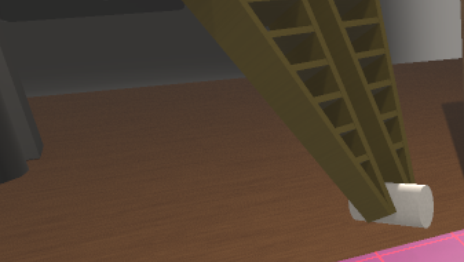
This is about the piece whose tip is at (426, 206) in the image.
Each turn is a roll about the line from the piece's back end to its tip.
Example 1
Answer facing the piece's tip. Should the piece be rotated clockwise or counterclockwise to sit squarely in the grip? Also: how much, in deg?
counterclockwise, 15.4°
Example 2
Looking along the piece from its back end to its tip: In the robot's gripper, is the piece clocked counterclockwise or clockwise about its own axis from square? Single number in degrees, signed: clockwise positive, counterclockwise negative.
-15.4
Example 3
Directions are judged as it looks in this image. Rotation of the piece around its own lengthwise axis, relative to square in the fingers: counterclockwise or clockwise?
clockwise
